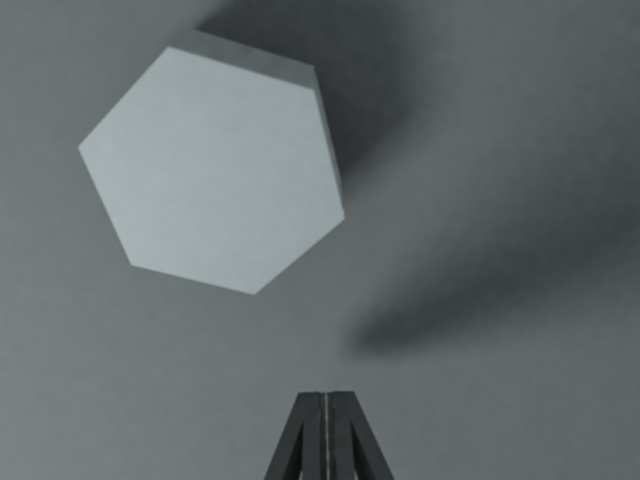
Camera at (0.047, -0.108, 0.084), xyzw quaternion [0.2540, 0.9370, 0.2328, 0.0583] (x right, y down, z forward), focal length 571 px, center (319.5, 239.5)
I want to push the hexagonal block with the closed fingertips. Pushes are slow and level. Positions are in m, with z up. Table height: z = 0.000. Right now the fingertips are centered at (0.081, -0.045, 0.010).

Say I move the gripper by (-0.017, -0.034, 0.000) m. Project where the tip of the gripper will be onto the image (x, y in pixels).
(310, 205)

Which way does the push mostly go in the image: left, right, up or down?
up

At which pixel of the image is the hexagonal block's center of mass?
(223, 164)

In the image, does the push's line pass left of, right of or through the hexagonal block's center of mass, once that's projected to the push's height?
Right of it

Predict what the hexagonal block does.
It slides, and turns counterclockwise by about 20° (seen from above).

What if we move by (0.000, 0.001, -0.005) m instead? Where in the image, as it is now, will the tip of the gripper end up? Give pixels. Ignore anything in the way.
(327, 386)
